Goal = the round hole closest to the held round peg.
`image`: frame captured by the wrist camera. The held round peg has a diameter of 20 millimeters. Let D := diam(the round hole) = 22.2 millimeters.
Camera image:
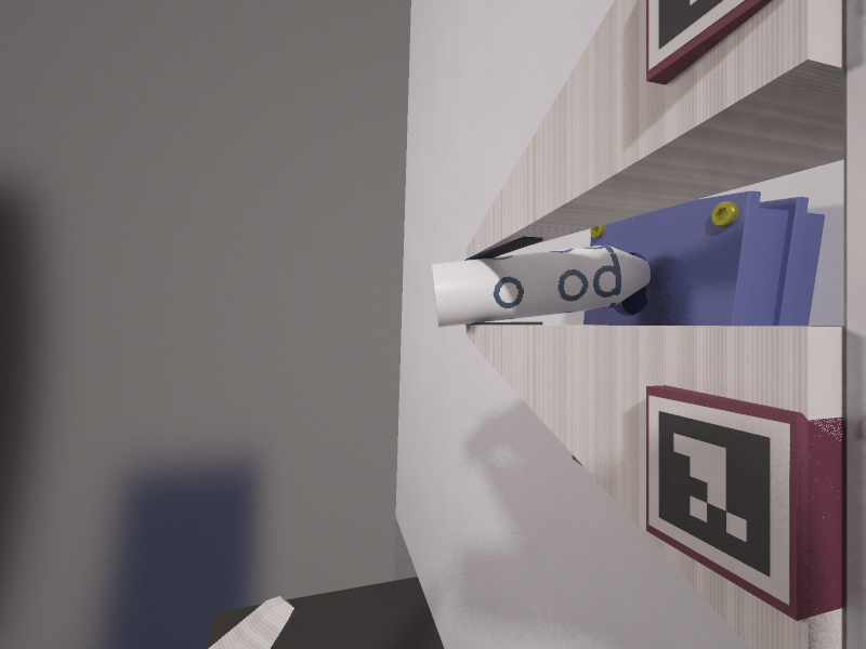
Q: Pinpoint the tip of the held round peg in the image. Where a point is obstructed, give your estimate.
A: (644, 272)
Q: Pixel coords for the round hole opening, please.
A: (628, 284)
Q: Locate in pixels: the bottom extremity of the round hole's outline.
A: (625, 315)
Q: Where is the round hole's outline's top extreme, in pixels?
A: (631, 252)
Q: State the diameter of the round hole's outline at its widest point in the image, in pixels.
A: 63 px
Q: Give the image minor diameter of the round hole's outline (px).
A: 45 px
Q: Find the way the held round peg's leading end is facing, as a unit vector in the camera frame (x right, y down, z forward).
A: [0.99, -0.11, 0.01]
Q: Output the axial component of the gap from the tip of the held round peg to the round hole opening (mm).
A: 5.8 mm
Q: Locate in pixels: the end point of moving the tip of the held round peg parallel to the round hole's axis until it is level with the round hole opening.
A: (658, 273)
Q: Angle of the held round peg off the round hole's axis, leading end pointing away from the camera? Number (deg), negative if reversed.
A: -16
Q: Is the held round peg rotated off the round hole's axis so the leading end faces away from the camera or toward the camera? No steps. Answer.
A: toward
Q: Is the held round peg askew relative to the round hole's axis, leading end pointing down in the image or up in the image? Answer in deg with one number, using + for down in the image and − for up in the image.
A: -8
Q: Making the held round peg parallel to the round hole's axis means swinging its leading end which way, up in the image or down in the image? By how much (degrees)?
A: down, 8 degrees
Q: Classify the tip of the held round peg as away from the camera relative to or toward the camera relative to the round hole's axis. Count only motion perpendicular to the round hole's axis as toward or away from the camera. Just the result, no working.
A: toward
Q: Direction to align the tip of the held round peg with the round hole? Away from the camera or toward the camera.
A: away
